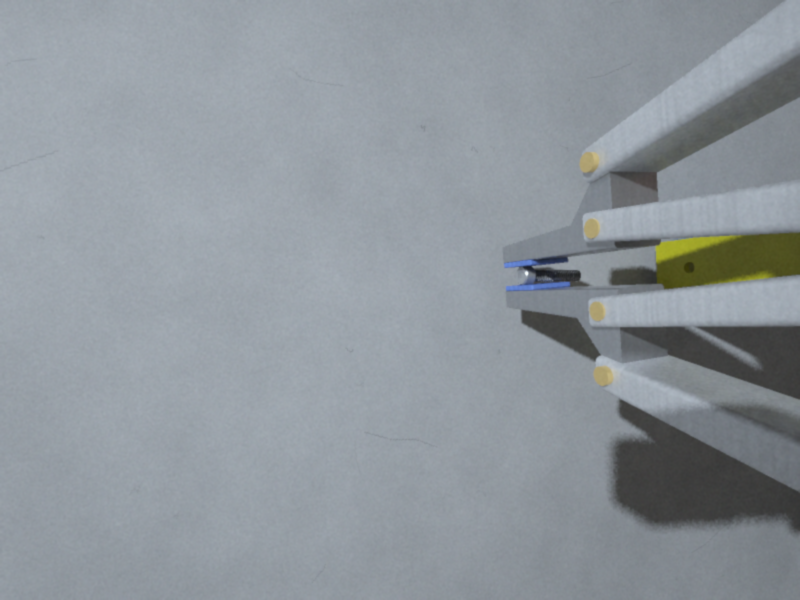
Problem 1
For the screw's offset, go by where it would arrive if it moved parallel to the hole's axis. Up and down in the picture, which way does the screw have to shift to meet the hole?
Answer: Up
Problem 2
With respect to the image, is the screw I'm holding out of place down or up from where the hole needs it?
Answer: down
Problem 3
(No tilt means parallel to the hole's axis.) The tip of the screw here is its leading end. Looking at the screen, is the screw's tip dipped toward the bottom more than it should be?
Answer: Yes
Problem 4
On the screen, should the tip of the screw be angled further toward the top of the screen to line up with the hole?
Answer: Yes
